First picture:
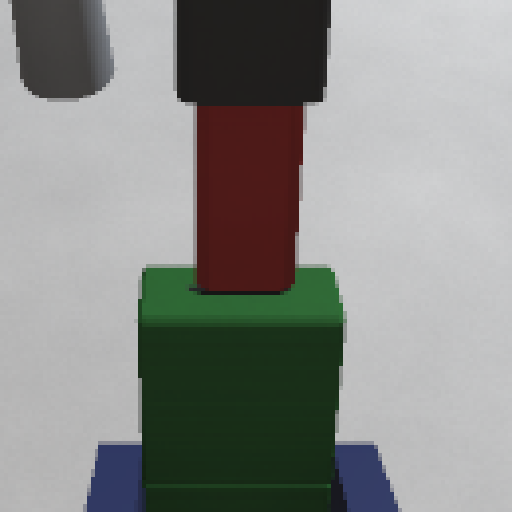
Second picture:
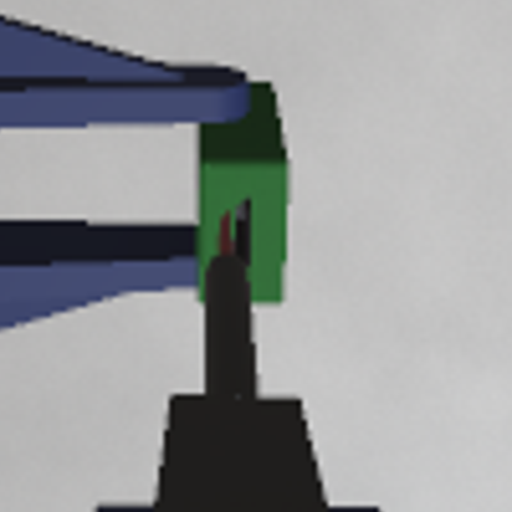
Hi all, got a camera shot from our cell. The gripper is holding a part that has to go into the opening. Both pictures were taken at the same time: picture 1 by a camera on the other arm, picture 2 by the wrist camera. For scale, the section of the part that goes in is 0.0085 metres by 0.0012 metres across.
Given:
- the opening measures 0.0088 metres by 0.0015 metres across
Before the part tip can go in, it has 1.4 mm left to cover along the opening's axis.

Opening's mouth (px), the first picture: (239, 290)
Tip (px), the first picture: (245, 287)
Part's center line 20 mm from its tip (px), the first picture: (252, 50)
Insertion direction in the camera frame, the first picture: [0.00, 0.85, 0.53]
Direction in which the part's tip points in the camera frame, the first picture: [0.00, 0.84, 0.54]
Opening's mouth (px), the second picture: (242, 235)
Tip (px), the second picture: (223, 243)
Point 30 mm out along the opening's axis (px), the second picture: (252, 354)
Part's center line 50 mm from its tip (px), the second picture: (233, 478)
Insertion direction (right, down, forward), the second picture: [-0.01, -0.45, 0.89]
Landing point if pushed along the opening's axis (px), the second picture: (223, 238)
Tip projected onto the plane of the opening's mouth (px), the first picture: (244, 302)
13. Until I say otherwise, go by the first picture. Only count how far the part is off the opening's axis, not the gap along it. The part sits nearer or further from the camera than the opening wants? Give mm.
Nearer, 2.1 mm.
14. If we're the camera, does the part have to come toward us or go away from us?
away from us
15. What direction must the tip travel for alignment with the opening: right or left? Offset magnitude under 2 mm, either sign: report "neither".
neither
